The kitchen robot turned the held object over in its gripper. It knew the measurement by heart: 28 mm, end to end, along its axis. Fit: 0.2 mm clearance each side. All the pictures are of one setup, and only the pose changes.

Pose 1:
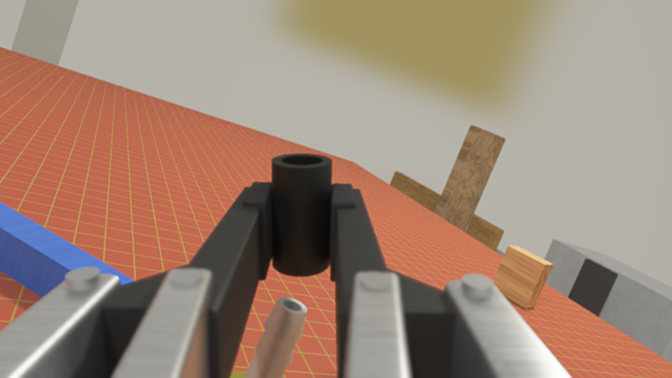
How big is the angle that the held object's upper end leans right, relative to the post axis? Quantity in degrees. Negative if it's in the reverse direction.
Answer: -19
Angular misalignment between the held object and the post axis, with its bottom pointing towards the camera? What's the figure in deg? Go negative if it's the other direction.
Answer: -8
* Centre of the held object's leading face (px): (301, 263)

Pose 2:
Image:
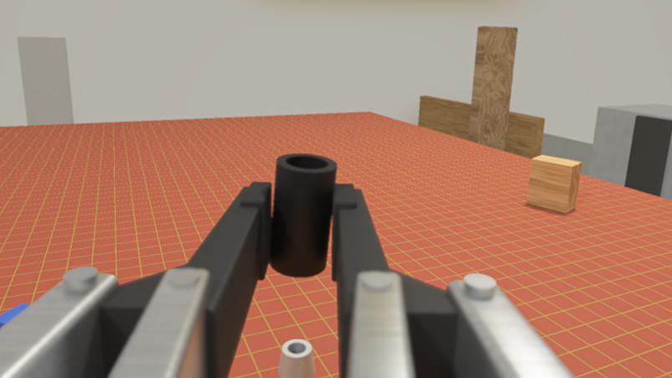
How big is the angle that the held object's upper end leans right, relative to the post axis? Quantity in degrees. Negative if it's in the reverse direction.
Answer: 4
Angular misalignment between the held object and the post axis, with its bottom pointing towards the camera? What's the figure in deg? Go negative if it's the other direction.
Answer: -4
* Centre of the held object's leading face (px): (297, 263)

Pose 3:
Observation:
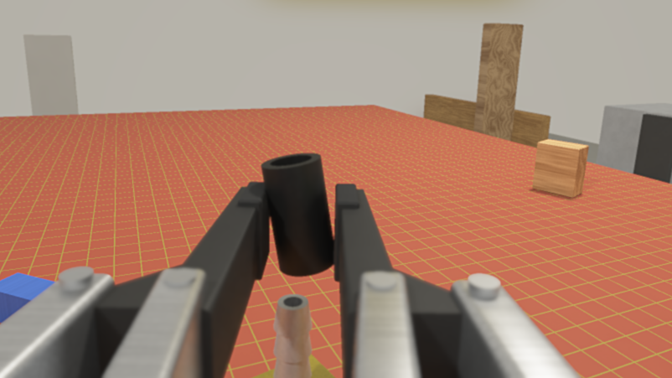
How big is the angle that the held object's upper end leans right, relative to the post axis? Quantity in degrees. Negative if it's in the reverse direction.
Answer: -9
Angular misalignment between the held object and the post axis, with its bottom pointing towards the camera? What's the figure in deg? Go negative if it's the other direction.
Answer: 1
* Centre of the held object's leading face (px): (308, 263)

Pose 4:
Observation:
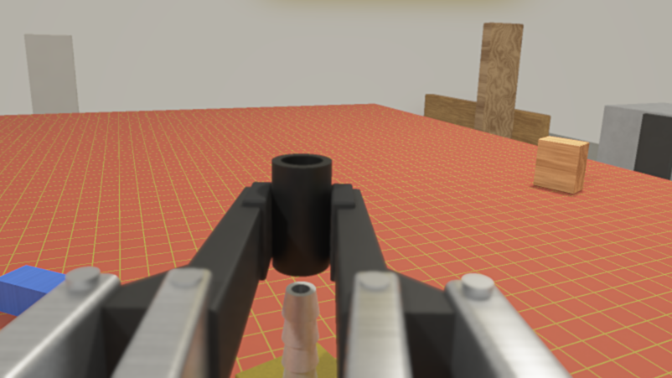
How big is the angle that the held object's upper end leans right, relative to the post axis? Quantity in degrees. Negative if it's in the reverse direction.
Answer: 0
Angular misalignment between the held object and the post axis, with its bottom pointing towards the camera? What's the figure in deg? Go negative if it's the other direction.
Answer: 0
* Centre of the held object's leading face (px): (301, 263)

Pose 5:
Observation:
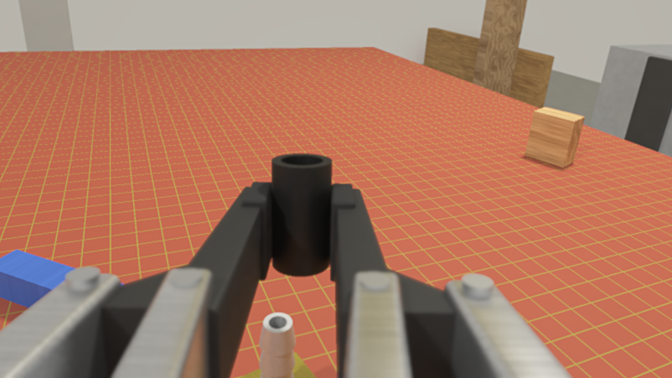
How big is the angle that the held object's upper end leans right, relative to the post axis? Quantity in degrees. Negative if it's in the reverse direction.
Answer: -1
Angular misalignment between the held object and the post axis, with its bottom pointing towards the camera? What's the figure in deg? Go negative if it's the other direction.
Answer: 9
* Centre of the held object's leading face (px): (301, 263)

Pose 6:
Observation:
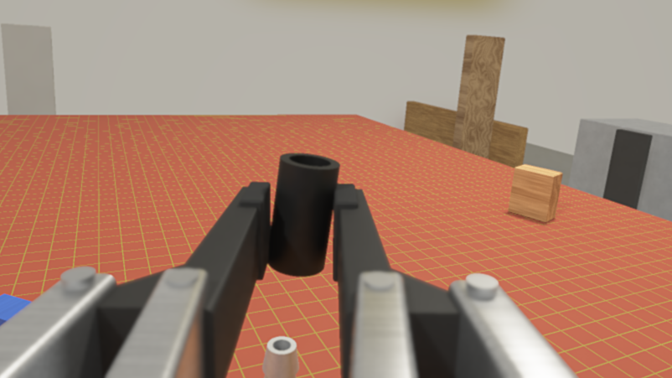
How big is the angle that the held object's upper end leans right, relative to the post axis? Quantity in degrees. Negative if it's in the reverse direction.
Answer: 4
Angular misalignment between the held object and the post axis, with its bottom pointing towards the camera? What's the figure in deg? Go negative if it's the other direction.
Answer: 0
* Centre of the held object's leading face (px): (295, 263)

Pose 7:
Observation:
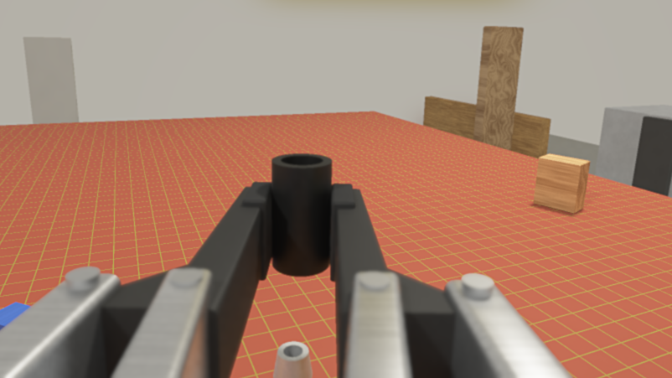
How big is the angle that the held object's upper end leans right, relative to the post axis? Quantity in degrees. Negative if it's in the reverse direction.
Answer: 0
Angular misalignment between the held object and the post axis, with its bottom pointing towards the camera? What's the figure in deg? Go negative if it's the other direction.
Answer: 0
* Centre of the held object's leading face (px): (301, 263)

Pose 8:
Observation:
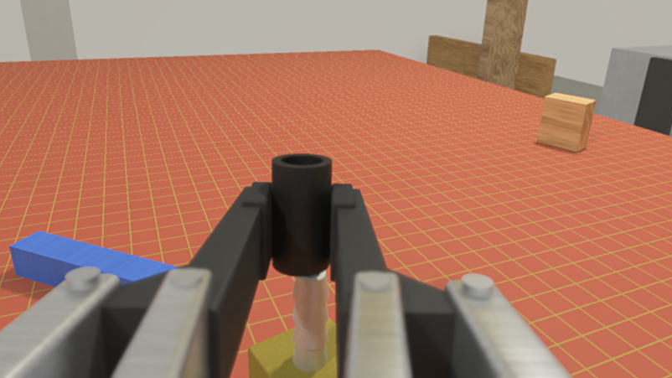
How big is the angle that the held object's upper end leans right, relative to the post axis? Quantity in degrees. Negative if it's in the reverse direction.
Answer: 0
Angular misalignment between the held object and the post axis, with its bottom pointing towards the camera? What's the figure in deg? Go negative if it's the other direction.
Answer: 7
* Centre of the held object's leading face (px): (301, 263)
